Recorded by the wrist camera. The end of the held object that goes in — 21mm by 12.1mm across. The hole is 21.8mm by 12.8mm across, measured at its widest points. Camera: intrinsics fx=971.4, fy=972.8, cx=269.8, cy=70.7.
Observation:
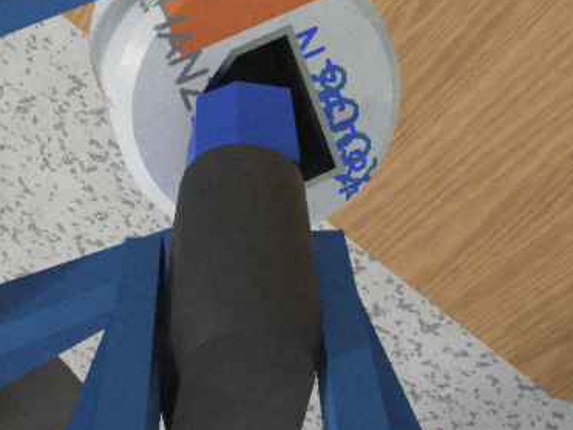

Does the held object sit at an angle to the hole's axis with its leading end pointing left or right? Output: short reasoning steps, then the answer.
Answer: Leading end at x=232, y=147
30 mm back along its center line: x=237, y=297
If it were straight, that would be at x=291, y=228
The difference has a component of 50.7 px left
At about 8.89 px/mm, that's 50.7 / 8.89 = 5.7 mm
Its tail end leans asin(5.7 / 30) = 11° that way, so its leading end points right
=> Right
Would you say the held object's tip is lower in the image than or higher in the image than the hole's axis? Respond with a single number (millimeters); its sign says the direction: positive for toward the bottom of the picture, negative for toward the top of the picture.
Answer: 2.2
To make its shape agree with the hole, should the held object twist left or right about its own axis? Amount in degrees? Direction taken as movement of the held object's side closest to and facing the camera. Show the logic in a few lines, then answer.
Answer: Across its leading end, its midline runs from x=189, y=141 to x=275, y=152
Matched to the hole, that would run from x=191, y=159 to x=274, y=134
So it's rolled about 29° right
=> Left, 29°
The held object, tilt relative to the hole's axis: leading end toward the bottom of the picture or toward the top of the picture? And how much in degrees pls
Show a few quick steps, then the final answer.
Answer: Leading end at x=232, y=147
30 mm back along its center line: x=237, y=297
If it were straight, that would be at x=291, y=228
The difference has a component of 68.9 px toward the bottom of the picture
At about 8.47 px/mm, that's 68.9 / 8.47 = 8.1 mm
Its tail end leans asin(8.1 / 30) = 16° that way, so its leading end points toward the top of the picture
=> Up, 16°
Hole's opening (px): x=271, y=120
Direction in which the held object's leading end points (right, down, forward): [-0.05, -0.48, 0.87]
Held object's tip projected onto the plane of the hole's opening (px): x=226, y=138
